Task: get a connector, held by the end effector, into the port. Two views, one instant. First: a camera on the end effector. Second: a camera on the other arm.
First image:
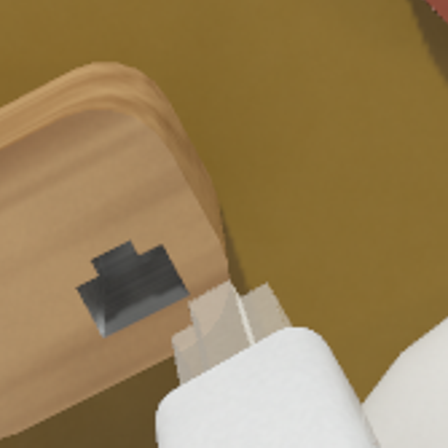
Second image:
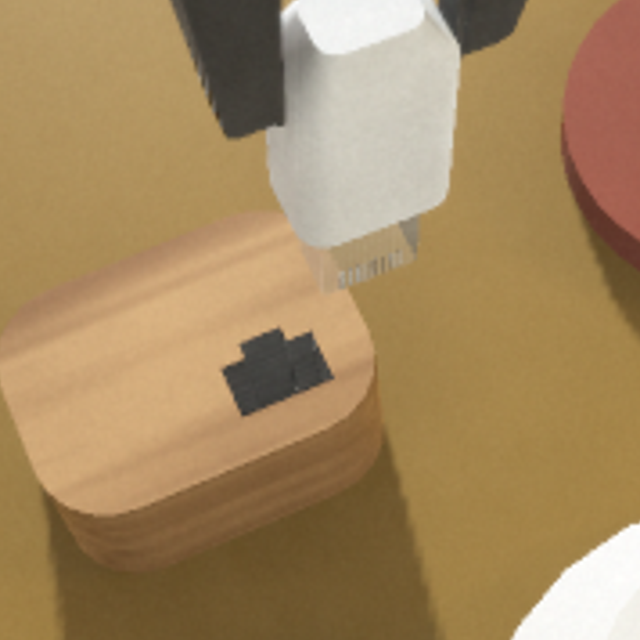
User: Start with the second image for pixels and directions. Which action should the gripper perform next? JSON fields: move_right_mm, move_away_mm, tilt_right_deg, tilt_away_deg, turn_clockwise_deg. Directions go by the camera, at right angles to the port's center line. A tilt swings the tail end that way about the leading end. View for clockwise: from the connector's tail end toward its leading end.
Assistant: {"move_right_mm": -12.1, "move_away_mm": -2.6, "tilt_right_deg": -4, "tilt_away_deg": -1, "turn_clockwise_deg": 1}
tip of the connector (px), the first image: (234, 335)
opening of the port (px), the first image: (132, 291)
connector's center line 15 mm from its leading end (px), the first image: (258, 417)
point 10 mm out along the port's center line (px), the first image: (131, 333)
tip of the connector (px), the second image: (358, 256)
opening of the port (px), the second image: (277, 373)
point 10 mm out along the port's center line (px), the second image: (268, 337)
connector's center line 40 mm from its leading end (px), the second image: (360, 37)
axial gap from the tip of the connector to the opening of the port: 20 mm
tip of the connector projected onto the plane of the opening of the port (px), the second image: (369, 336)
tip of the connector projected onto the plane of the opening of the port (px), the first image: (221, 248)
